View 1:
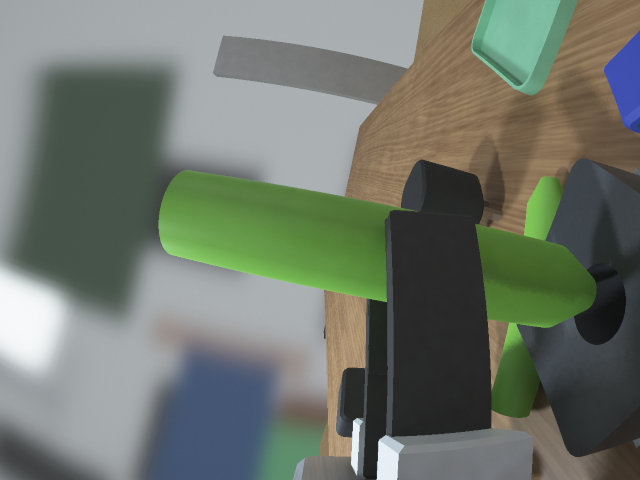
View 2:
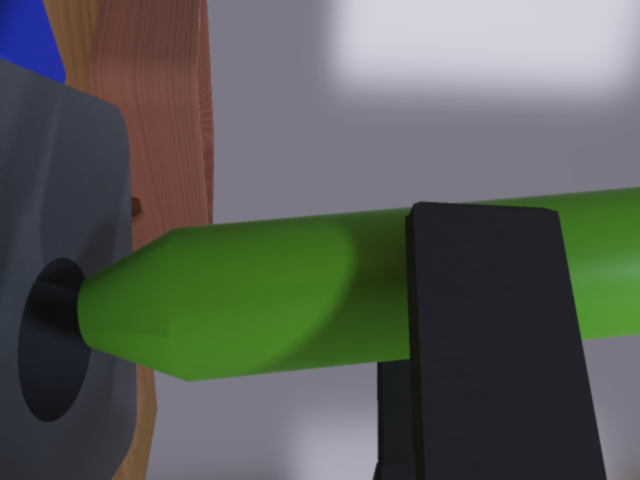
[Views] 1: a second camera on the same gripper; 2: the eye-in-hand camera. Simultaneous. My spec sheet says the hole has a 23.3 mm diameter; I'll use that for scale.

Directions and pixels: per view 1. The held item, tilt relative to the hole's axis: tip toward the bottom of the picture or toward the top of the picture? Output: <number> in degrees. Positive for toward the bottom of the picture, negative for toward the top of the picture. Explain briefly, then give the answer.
Tip at (585, 292)
50 mm back along its center line: (429, 261)
If it were straight, that would be at (428, 284)
The difference has a component of 22.8 px toward the top of the picture
At about 4.19 px/mm, that's 22.8 / 4.19 = 5.4 mm
Its back end leans asin(5.4 / 50) = 6° that way, so its tip points toward the bottom of the picture
=> 6

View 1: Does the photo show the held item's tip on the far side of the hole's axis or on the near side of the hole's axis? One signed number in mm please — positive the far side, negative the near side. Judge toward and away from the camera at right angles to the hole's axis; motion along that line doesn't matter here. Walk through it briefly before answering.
View 1: tip at (585, 292), hole at (597, 304)
View 2: tip at (91, 312), hole at (61, 337)
Let g be the gap along the axis, d the offset away from view 1's camera, and s the offset downward in view 1
s ≈ -3.2 mm
In view 1 it looks 4.0 mm out along the axis: 0.7 g + 0.72 d + 0.01 s = 4.0
In view 2 it looks 3.7 mm out along the axis: 0.91 g - 0.34 d - 0.23 s = 3.7
Solving: g = 3.9 mm, d = 1.8 mm
=> 1.8

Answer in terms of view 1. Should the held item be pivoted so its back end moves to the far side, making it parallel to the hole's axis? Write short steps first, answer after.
If it were straight, the held item would be seen about 46° from end-on
It's seen about 49° from end-on
Its back end leans 49 - 46 = 3° to the far side, so its tip points to the near side
=> no

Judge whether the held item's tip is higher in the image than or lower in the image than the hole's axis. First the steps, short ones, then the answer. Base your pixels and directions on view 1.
Tip at (585, 292), hole at (597, 304)
Gap along the axis ≈ 3.9 mm
Pushed straight in, it lands at (594, 293)
Its miss has a component of 11.1 px toward the top of the picture
Scale that way ≈ 3.48 px/mm
Offset = 11.1 / 3.48 = 3.2 mm
=> higher

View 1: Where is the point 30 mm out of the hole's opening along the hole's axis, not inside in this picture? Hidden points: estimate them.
(517, 302)

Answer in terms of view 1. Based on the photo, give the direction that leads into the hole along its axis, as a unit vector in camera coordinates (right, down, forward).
[1.00, 0.09, -0.03]

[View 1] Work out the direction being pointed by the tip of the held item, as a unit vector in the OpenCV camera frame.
[0.98, 0.19, -0.08]

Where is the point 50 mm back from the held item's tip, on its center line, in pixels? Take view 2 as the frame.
(424, 280)

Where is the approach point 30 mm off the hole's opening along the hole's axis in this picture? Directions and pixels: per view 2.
(267, 339)

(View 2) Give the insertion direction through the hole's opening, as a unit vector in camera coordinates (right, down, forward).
[-1.00, -0.01, -0.01]

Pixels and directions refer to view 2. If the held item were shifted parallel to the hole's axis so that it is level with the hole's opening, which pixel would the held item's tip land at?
(64, 312)

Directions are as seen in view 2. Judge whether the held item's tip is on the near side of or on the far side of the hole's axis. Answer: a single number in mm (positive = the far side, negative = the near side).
0.3

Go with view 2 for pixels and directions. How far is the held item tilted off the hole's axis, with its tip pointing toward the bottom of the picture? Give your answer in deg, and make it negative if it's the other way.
6

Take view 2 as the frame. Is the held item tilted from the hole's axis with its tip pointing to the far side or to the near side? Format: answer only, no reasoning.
near side
